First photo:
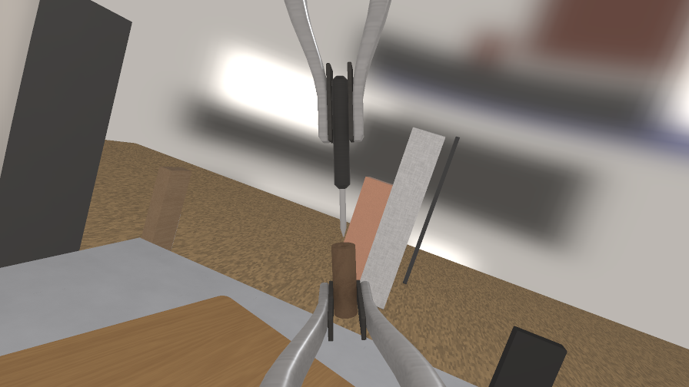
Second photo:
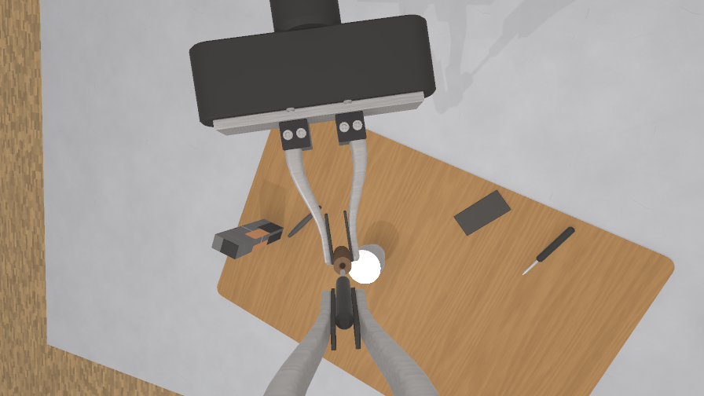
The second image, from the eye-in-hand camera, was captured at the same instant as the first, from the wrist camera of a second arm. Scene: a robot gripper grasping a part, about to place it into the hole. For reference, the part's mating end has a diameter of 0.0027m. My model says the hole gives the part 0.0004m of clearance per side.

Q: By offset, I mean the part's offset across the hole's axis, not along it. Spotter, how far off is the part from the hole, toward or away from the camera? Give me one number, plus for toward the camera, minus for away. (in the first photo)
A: -1.1 mm
